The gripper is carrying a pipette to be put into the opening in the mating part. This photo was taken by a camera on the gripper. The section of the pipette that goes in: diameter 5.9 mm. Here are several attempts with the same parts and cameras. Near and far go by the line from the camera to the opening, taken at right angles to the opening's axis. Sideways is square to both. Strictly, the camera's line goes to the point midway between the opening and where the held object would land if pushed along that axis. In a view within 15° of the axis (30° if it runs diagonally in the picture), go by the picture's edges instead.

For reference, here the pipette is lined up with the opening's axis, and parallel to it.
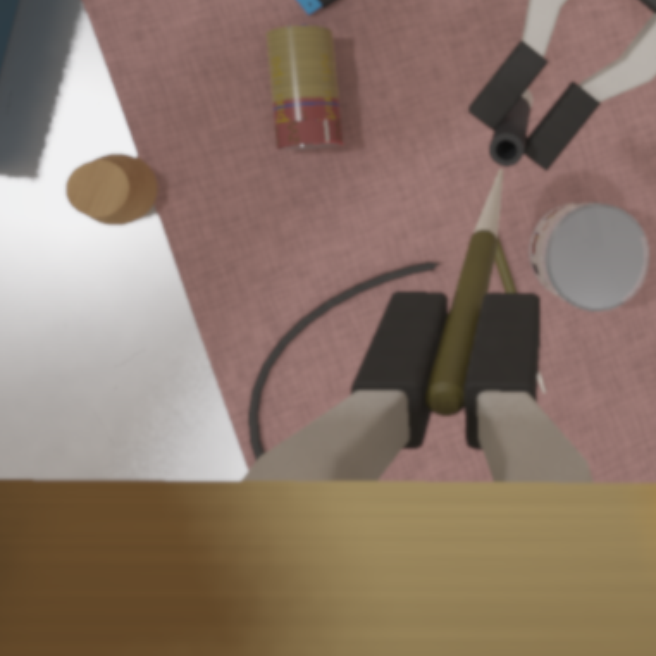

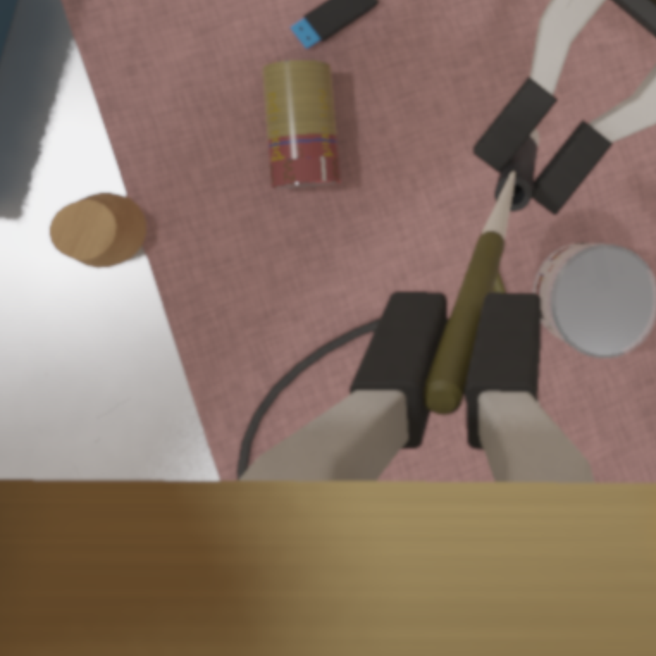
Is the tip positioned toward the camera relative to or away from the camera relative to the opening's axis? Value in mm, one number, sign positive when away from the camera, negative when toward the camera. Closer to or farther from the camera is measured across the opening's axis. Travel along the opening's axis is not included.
-7
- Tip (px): [513, 173]
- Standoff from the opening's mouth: 1 mm

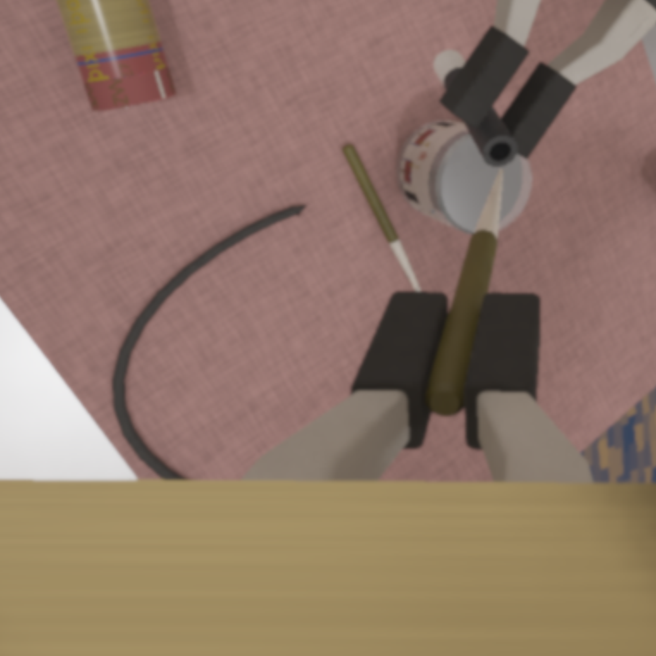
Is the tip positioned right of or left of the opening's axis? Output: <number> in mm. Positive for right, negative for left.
-3
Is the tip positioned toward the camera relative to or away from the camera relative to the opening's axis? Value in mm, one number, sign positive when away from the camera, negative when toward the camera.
-1
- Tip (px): [501, 170]
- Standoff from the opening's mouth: 10 mm

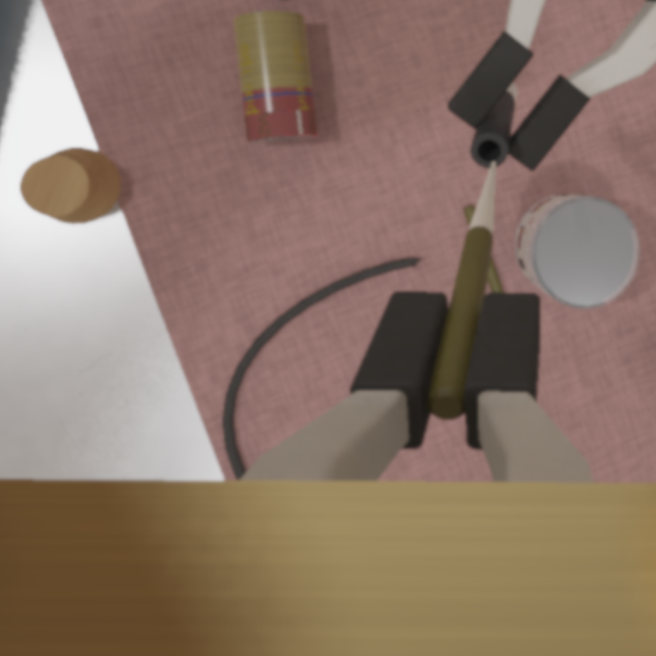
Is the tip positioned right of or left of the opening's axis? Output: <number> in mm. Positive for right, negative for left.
2
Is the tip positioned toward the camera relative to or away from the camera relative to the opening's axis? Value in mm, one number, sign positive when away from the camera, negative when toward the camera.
3
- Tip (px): [494, 163]
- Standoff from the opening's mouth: 3 mm
